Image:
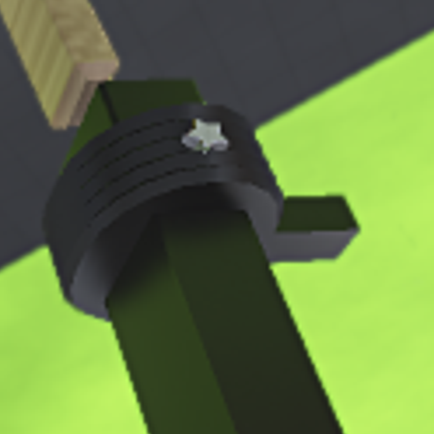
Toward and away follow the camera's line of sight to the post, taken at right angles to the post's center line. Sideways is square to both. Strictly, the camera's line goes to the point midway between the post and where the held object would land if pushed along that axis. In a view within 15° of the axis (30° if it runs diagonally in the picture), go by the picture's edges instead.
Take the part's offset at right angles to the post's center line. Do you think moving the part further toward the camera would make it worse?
No
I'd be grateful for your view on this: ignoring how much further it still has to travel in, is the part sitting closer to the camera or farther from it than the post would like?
farther
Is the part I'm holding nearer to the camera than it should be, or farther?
It's farther than it should be.
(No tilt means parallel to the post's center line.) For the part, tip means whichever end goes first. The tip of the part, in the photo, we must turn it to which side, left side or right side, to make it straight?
left
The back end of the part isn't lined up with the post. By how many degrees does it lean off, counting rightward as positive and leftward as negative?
-3°
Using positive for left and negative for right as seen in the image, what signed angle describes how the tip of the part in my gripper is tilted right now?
-3°
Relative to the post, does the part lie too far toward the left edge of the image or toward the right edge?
It lies too far toward the right edge.
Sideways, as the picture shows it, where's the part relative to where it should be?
Too far right
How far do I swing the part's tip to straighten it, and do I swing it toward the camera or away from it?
3°, toward the camera
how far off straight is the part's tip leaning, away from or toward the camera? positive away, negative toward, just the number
+3°
